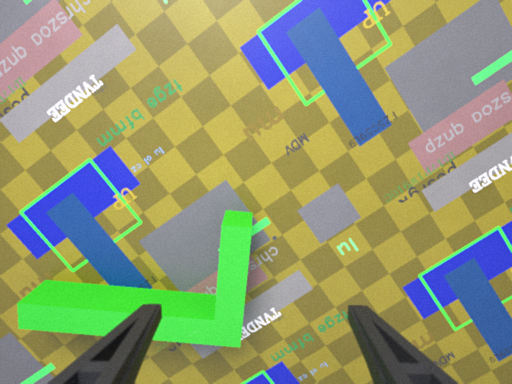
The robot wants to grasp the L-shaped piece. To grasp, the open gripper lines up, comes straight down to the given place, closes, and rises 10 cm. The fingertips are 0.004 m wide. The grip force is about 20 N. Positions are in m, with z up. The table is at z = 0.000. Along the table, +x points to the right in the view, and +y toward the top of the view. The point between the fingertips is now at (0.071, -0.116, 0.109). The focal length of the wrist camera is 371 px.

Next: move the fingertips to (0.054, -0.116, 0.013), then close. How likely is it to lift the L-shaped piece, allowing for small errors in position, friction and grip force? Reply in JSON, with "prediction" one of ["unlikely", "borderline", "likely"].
{"prediction": "borderline"}

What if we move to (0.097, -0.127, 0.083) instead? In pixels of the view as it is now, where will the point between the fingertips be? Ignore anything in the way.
(330, 298)

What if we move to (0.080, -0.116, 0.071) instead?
(280, 255)

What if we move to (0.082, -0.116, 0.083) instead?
(286, 269)
